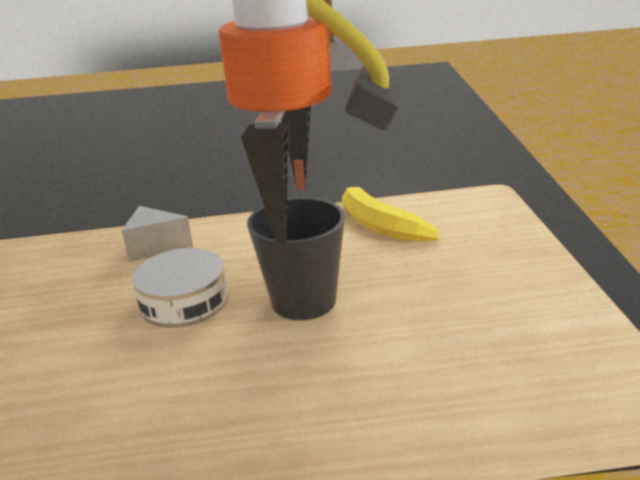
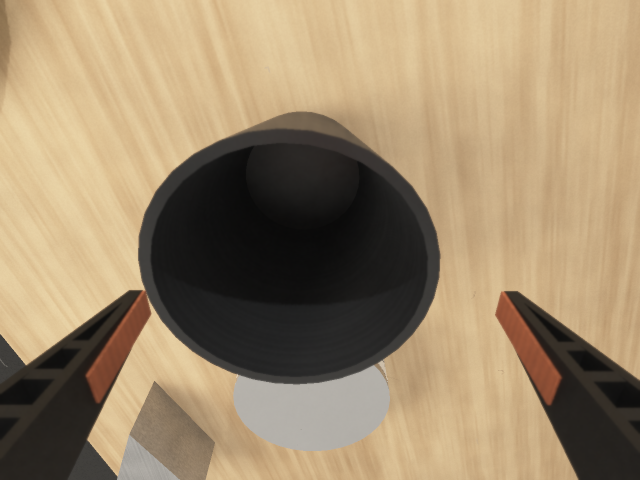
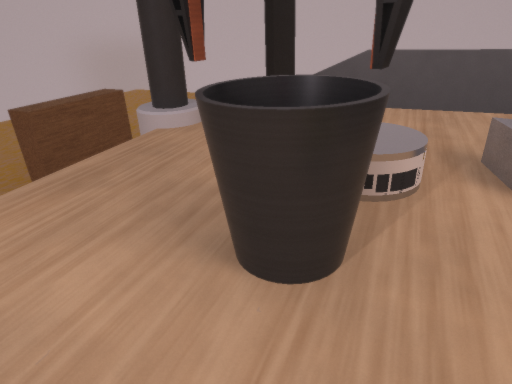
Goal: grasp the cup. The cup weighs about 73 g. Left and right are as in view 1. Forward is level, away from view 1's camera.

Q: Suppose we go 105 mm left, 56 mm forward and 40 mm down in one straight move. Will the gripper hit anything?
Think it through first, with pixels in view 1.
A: Path of the gripper's tip: [292, 213] to [190, 230]
Height above the table: 98 mm to 58 mm
Nothing is in the way.
Answer: No.
